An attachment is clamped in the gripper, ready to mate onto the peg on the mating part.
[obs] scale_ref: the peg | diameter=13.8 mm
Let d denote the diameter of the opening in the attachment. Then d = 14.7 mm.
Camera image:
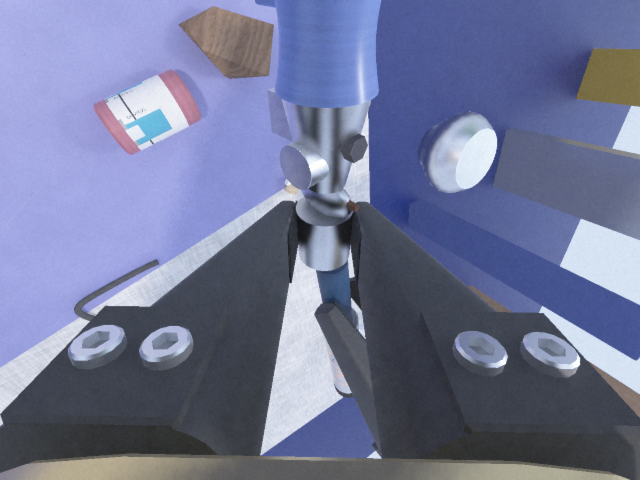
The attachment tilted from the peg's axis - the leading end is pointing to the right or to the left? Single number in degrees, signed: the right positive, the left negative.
-7

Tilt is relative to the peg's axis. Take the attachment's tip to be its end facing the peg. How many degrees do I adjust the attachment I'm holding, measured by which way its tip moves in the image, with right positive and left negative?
7°

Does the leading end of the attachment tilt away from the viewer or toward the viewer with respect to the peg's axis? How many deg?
toward, 2°

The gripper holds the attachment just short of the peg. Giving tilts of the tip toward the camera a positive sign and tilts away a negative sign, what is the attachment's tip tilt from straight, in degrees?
+2°

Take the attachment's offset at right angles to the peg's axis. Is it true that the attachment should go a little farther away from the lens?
Yes
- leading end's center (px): (324, 252)
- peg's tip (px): (331, 260)
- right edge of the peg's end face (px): (347, 258)
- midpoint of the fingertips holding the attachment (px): (324, 222)
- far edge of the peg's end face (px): (329, 248)
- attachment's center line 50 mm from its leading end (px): (326, 120)
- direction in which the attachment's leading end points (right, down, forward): [-0.01, 0.73, 0.68]
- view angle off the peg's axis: 40°
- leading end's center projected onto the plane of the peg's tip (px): (326, 269)
